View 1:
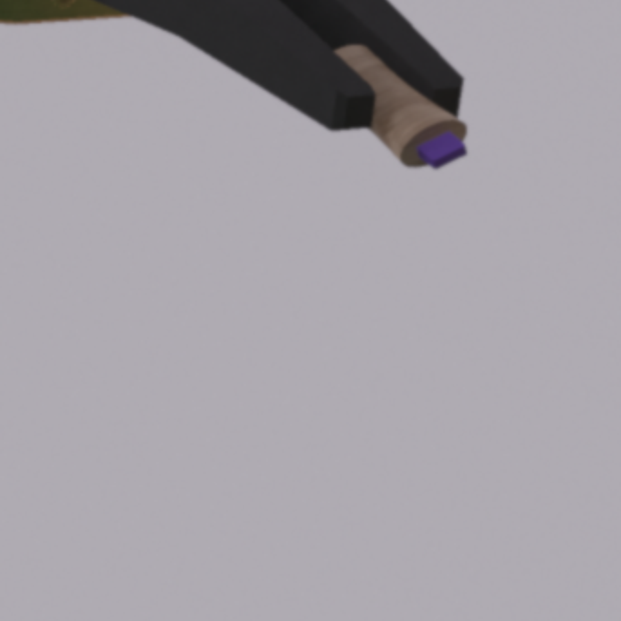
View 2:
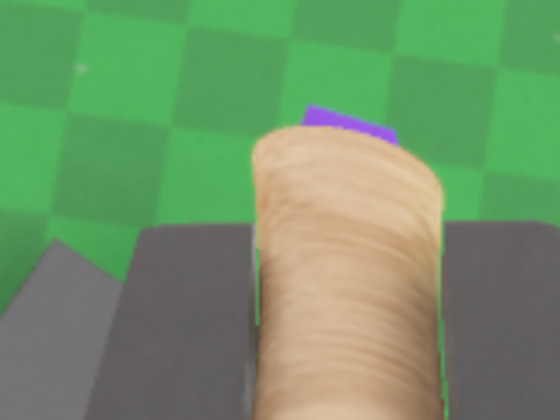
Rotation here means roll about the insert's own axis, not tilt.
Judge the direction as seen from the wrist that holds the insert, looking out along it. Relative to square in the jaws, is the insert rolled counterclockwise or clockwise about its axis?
clockwise
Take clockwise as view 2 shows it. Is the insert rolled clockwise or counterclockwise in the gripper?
clockwise
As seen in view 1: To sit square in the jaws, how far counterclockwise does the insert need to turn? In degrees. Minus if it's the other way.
-21
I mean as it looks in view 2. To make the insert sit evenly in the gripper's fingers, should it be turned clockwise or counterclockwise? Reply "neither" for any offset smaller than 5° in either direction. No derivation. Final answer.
counterclockwise
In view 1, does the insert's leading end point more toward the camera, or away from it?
toward
